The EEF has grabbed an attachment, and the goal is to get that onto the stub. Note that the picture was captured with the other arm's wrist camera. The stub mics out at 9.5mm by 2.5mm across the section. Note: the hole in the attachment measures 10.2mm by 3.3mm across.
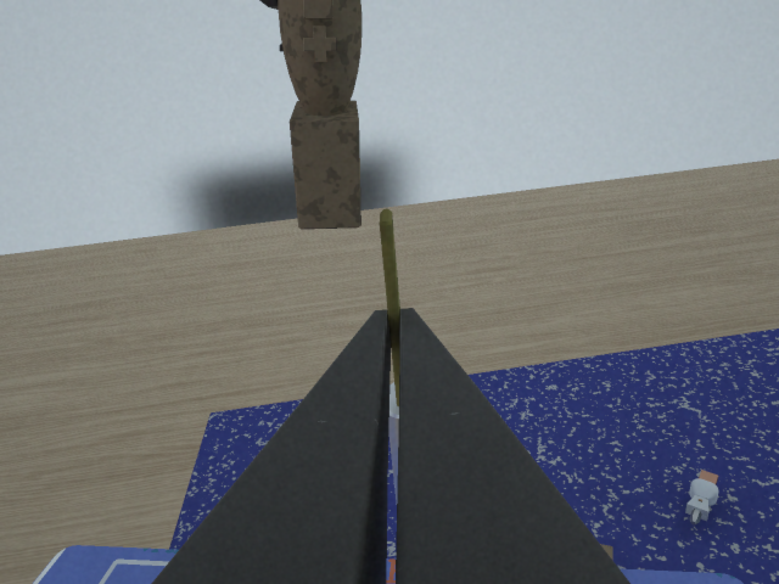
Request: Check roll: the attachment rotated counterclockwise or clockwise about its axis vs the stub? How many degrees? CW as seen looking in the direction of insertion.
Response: Counterclockwise, 4.8°

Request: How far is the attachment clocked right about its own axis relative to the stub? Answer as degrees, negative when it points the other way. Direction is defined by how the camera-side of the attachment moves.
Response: 4.8

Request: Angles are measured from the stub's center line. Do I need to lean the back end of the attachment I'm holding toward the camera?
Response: No.

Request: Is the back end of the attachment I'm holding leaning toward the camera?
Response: Yes.

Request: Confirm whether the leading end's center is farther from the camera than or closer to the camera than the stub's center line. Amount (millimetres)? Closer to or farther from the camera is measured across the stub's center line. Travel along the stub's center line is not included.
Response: Closer, 4.4 mm

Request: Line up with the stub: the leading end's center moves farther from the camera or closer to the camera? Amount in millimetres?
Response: Farther, 4.4 mm

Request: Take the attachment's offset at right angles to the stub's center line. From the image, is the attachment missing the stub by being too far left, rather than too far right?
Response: Yes

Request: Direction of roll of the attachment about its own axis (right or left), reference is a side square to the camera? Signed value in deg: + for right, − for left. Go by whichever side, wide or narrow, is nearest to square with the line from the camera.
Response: -1.9

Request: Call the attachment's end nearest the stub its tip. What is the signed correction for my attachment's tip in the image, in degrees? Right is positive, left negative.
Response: 4.7°

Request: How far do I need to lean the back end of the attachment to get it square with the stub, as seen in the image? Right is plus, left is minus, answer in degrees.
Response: -4.7°

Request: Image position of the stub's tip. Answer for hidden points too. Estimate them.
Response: (385,214)

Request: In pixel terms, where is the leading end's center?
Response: (330,210)

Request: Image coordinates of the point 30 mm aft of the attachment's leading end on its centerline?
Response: (321,35)

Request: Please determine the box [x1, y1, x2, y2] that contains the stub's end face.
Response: [382, 208, 388, 221]

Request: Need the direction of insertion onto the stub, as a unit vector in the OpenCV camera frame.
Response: [0.09, 0.89, 0.44]

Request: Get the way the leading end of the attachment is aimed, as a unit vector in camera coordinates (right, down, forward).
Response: [0.00, 0.86, 0.50]

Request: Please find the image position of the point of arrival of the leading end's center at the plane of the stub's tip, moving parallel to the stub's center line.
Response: (333,227)

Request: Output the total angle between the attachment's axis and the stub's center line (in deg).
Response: 6.6°
